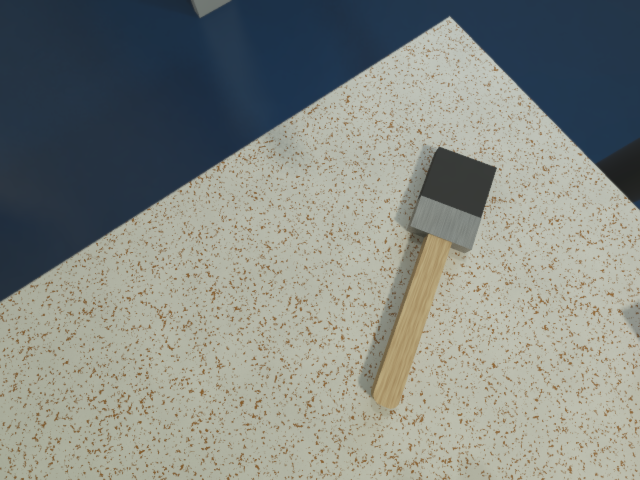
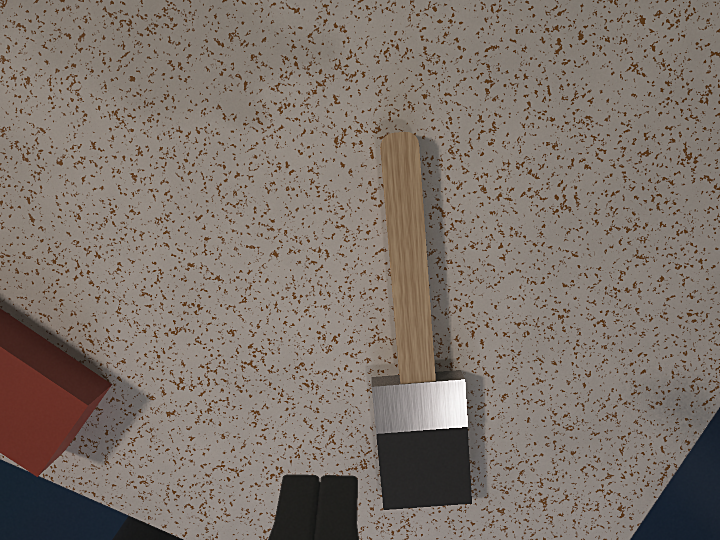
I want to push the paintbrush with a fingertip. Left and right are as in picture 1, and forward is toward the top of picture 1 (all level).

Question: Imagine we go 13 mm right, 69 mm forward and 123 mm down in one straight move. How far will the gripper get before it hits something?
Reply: All the way
